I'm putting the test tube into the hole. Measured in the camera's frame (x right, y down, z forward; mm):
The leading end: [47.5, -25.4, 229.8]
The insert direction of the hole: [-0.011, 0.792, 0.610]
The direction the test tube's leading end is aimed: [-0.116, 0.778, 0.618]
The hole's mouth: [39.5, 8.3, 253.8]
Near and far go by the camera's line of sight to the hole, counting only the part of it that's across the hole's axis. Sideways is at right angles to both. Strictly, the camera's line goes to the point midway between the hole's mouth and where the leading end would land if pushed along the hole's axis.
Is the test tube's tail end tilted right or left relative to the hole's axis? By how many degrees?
6 deg right

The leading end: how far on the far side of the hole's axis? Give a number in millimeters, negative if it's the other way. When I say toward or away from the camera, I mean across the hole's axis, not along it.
3

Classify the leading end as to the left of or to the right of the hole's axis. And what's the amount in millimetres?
7 mm right
